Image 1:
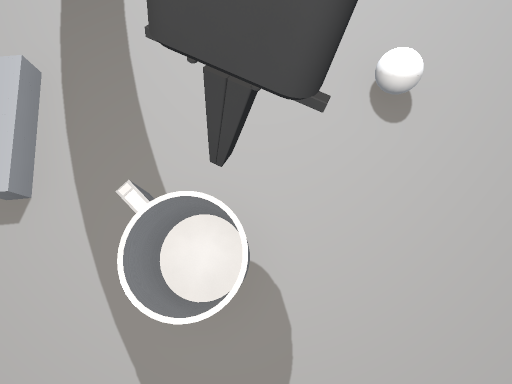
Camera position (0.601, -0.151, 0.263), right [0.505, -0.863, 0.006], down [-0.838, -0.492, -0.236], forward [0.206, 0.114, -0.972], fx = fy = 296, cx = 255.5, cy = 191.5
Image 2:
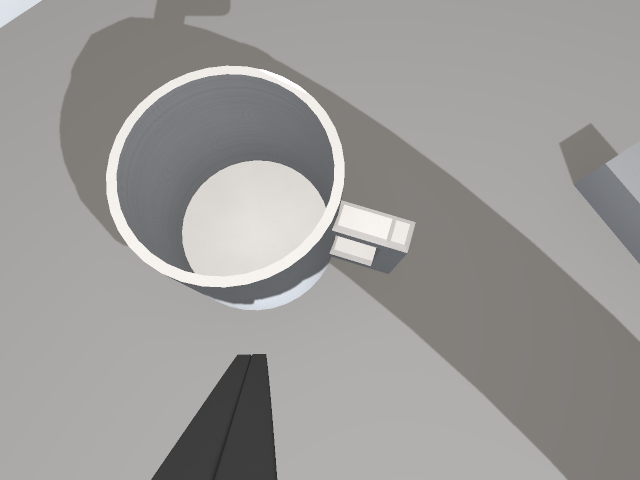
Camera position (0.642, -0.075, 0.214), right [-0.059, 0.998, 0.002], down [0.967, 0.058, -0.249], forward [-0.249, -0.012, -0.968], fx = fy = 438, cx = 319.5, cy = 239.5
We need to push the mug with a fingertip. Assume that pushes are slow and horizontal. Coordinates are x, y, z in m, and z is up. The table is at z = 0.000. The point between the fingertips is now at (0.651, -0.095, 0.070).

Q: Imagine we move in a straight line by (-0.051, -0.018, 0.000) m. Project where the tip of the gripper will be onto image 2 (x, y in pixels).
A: (216, 219)

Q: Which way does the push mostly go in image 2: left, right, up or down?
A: up

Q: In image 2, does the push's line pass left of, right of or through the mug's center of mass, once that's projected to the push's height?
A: Left of it

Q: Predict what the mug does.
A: It slides, and turns clockwise by about 10° (seen from above).

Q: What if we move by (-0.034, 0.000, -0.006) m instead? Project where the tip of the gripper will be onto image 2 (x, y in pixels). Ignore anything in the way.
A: (265, 272)

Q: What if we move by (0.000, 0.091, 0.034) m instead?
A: (617, 407)
